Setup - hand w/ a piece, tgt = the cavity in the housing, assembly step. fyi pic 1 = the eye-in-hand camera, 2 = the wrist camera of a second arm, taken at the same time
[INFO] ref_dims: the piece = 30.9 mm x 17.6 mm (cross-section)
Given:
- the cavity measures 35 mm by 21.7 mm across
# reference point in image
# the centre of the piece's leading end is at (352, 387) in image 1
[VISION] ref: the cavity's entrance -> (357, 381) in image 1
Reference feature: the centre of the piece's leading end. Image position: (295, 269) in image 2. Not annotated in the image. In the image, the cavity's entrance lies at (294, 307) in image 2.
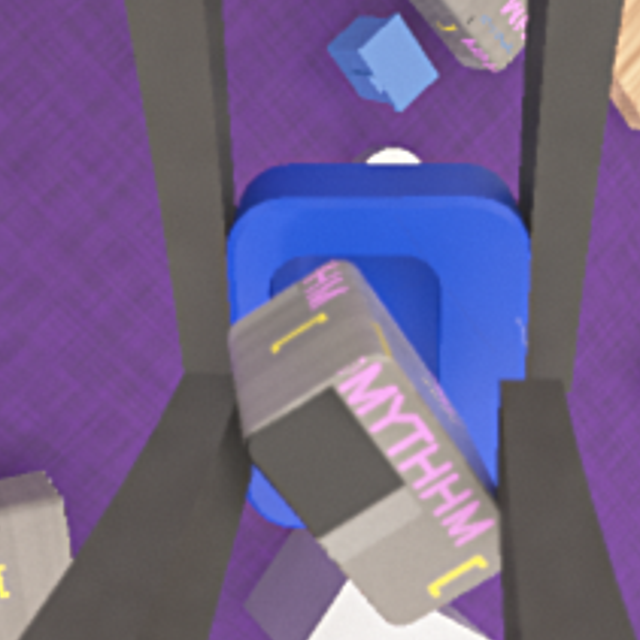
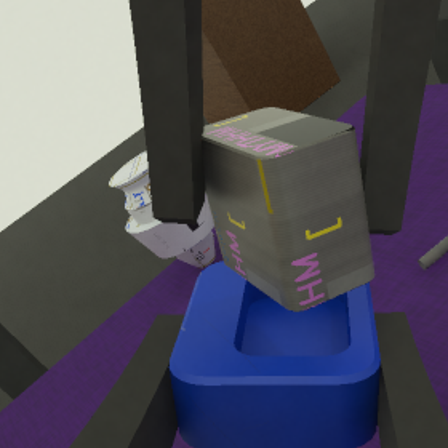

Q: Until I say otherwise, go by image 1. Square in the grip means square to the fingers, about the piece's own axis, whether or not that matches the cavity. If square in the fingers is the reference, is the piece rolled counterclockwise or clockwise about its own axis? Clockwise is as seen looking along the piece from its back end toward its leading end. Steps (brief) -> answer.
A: Across its leading end, its midline runs from (291, 425) to (413, 348)
Square in the fingers, that would run from (279, 393) to (423, 381)
So it's rolled about 31° counterclockwise
=> Counterclockwise
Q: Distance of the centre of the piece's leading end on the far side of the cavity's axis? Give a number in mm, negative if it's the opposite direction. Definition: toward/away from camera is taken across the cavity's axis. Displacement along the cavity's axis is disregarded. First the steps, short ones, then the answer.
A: Image 1: leading end at (352, 387), cavity at (357, 381)
Image 2: leading end at (295, 269), cavity at (294, 307)
Let g be the gap along the axis, d the offset away from image 1's camera, and s the offset to the right in image 1
s ≈ -0.6 mm
In image 1 it looks 0.8 mm out along the axis: 0.44 g + 0.9 d = 0.8
In image 2 it looks 7.1 mm out along the axis: 0.87 g + 0.5 d + 0.03 s = 7.1
Solving: g = 10.7 mm, d = -4.3 mm
=> -4.3
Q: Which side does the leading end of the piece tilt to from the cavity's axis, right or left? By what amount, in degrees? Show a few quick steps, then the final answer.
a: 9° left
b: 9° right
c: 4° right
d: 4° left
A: Leading end at (352, 387)
20 mm back along its center line: (380, 469)
If it were straight, that would be at (351, 469)
The difference has a component of 28.7 px right
At about 9.31 px/mm, that's 28.7 / 9.31 = 3.1 mm
Its back end leans asin(3.1 / 20) = 9° that way, so its leading end points left
=> a
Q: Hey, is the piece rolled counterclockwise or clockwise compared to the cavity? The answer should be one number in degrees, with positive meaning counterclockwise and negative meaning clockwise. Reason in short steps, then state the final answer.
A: Across its leading end, its midline runs from (291, 425) to (413, 348)
Matched to the cavity, that would run from (279, 393) to (423, 381)
So it's rolled about 31° counterclockwise
=> 31
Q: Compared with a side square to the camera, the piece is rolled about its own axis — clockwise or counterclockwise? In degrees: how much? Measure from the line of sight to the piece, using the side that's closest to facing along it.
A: Counterclockwise, 16°
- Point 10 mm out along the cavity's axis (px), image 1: (357, 416)
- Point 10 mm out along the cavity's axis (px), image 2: (292, 262)
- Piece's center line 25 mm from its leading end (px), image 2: (268, 137)
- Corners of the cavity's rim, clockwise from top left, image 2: (248, 269), (345, 268), (352, 355), (231, 356)
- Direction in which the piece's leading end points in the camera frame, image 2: [0.17, 0.85, 0.49]
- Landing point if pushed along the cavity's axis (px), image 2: (296, 318)
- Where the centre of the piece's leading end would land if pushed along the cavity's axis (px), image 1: (352, 350)
